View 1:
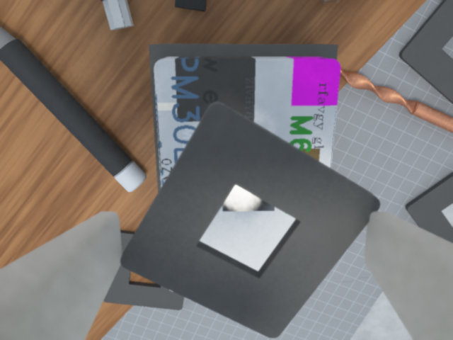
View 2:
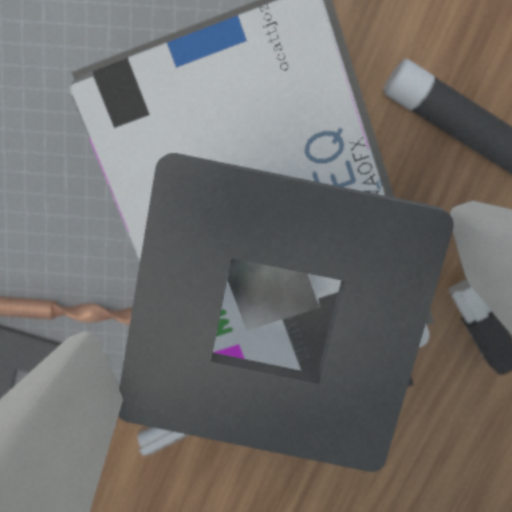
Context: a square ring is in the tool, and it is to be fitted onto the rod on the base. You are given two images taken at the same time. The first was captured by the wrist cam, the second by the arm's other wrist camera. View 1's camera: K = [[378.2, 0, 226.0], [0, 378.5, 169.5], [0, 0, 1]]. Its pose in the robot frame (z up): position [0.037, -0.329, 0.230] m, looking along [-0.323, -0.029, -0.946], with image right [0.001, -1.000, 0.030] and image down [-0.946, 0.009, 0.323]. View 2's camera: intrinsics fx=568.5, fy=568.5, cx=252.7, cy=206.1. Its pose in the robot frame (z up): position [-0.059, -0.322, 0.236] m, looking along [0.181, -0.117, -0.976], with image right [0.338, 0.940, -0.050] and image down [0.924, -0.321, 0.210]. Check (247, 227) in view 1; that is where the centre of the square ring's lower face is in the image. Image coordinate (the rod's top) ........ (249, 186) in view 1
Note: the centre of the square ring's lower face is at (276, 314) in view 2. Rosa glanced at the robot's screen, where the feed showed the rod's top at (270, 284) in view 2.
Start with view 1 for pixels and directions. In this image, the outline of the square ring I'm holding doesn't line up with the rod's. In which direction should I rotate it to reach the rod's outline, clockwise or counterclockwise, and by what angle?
Counterclockwise, 31°.
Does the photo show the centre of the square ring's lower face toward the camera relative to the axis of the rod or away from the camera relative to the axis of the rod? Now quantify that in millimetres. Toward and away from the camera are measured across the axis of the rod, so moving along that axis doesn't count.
2 mm away
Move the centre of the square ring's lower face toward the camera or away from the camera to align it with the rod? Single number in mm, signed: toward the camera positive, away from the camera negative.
2
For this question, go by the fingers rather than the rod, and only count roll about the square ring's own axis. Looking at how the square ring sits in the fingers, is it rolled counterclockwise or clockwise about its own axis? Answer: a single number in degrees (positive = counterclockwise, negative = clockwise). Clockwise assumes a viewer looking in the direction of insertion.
-31
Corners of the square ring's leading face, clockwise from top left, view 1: (213, 97), (378, 196), (273, 331), (120, 257)
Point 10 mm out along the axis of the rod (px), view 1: (251, 197)
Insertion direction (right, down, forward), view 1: [-0.03, -0.32, 0.95]
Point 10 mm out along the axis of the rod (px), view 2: (269, 299)
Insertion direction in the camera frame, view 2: [0.05, -0.21, 0.98]
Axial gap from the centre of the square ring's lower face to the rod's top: 27 mm
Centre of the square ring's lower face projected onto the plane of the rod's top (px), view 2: (277, 271)
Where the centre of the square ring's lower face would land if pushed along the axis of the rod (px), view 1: (241, 193)
